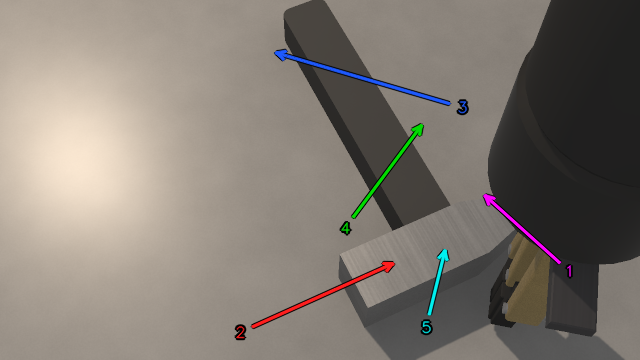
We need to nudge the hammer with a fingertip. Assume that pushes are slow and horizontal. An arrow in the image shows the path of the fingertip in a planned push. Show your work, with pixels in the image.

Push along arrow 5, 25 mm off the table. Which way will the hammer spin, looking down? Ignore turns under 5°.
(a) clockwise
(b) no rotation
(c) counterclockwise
Center of mass: (429, 241)
Path: (429, 314) to (444, 251)
Looking along the push, its line passes 8 mm right of the center of mass.
The fingertip meets that side 42° from head-on, so it slides along it, and the force ends up near the center of mass.
Answer: b
